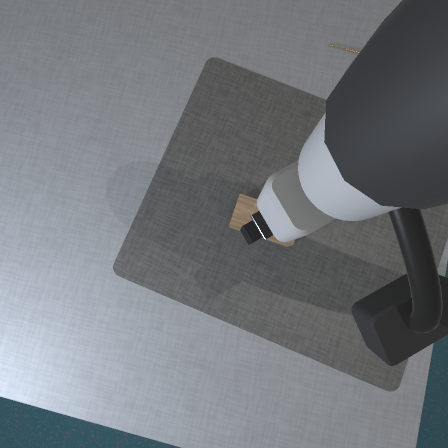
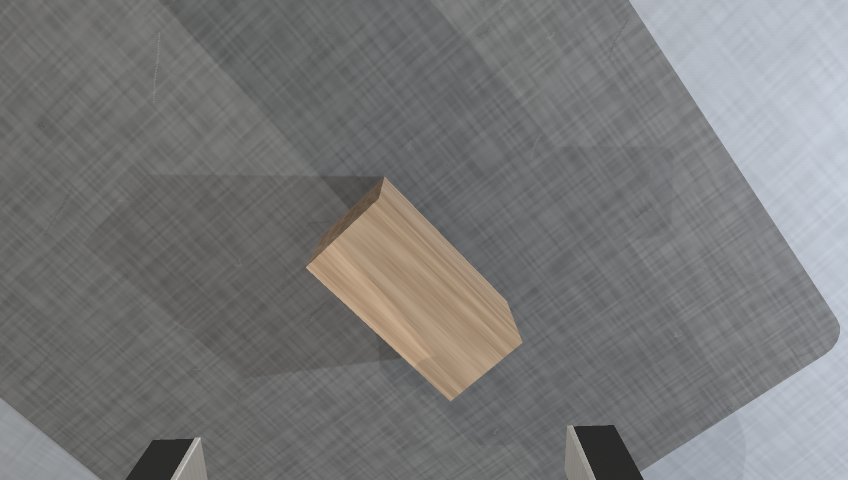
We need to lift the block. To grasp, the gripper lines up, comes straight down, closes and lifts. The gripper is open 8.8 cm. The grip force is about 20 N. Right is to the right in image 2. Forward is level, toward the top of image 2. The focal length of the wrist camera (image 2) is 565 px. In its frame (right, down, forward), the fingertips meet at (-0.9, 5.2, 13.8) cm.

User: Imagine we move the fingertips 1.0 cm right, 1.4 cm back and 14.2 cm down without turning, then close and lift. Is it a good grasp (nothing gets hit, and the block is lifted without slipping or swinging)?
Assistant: Yes.

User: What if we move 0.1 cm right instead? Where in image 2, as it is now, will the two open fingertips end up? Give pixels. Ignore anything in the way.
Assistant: (207, 458) and (567, 447)

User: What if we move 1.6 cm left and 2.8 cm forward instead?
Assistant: (119, 357) and (505, 345)

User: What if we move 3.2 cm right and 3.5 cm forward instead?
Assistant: (328, 327) and (717, 314)
